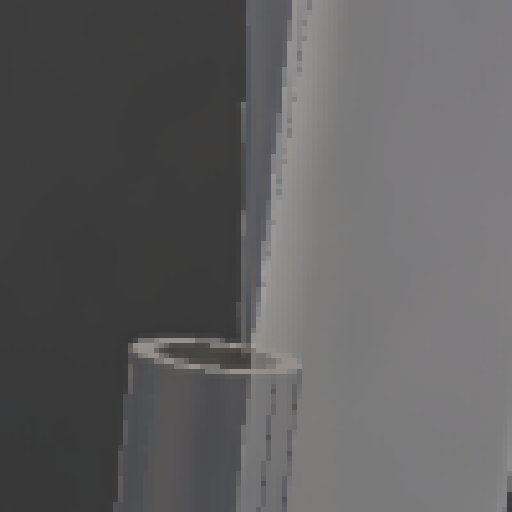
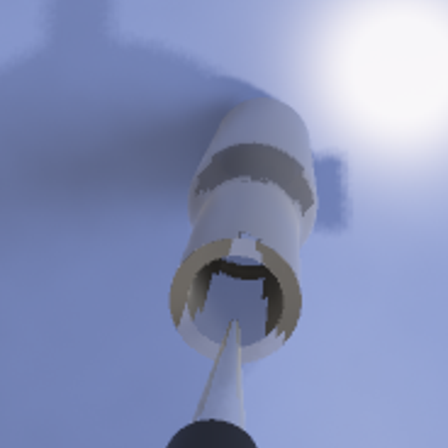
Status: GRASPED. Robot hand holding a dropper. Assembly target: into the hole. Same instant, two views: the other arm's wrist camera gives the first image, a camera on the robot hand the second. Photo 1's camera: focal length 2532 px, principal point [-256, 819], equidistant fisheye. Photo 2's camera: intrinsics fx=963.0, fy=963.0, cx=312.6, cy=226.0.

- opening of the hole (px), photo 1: [216, 355]
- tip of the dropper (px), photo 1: [244, 355]
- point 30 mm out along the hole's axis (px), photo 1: [242, 77]
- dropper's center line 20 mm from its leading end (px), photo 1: [262, 170]
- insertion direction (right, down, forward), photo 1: [-0.05, 0.93, 0.37]
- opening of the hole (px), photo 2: [235, 301]
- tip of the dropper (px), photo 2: [234, 324]
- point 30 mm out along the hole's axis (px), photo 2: [220, 389]
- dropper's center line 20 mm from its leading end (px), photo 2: [225, 382]
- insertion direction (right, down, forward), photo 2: [-0.02, -0.24, 0.97]
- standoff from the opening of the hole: 0.2 mm
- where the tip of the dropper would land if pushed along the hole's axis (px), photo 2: [234, 324]
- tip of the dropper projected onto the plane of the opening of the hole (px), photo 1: [243, 356]
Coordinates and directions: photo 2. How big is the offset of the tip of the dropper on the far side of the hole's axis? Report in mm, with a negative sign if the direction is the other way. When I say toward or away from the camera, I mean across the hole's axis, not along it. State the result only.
+3.3
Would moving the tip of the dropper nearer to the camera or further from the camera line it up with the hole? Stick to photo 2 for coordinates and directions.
nearer
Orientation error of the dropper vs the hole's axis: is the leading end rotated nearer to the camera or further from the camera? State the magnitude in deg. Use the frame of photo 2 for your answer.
0 degrees
